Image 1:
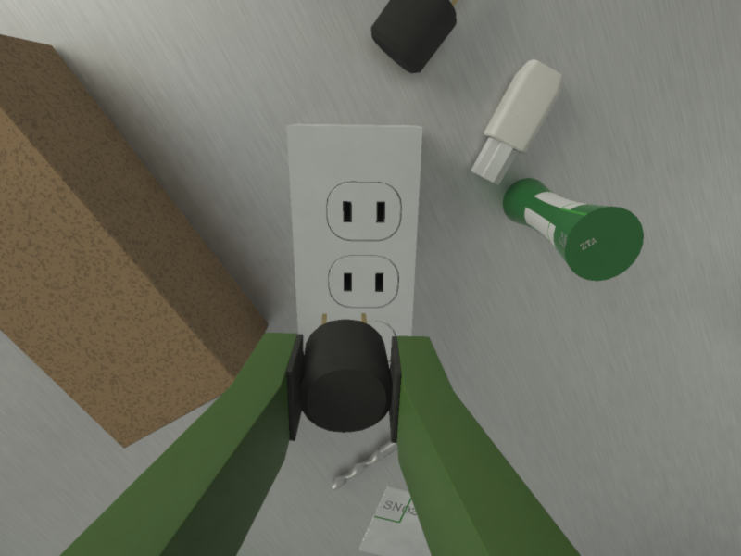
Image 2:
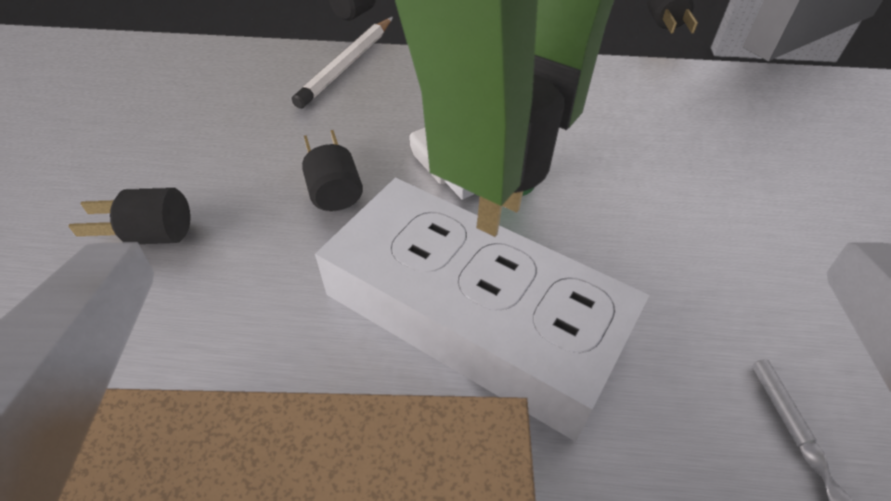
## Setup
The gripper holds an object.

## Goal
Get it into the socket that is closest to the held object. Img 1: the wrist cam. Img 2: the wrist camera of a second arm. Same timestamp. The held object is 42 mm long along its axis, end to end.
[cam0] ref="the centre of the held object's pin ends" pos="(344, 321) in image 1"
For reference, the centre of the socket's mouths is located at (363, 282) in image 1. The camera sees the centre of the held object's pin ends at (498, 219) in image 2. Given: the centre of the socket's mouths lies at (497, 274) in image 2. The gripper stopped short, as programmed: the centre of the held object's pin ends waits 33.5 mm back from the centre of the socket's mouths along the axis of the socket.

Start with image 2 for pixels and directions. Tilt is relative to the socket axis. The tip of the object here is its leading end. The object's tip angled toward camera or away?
toward
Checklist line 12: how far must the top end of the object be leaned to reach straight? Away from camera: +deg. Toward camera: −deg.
-4°
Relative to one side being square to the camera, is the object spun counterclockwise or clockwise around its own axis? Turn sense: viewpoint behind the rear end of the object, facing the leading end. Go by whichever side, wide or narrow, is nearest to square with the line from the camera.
clockwise
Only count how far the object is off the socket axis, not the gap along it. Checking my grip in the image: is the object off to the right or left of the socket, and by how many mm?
Left, 2.0 mm
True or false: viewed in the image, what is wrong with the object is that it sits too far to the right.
False
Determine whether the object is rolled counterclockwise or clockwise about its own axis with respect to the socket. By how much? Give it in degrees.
1° clockwise
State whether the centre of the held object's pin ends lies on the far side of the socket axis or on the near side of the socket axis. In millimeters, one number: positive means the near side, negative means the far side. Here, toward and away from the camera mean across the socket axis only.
5.9
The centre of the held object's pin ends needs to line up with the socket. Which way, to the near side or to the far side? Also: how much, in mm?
5.9 mm to the far side
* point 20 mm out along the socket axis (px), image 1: (363, 303)
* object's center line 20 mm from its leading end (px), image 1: (345, 353)
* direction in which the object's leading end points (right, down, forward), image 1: [-0.07, -0.36, 0.93]
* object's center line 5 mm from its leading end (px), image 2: (500, 207)
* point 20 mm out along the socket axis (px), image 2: (502, 236)
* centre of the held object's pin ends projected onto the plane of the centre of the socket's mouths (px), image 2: (490, 287)
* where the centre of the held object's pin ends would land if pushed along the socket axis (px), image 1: (348, 283)
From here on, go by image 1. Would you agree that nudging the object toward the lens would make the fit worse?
No
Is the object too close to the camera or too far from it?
Too far
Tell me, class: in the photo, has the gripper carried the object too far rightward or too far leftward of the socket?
It has carried it too far leftward.
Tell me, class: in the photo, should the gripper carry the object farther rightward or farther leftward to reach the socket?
It should carry it farther rightward.
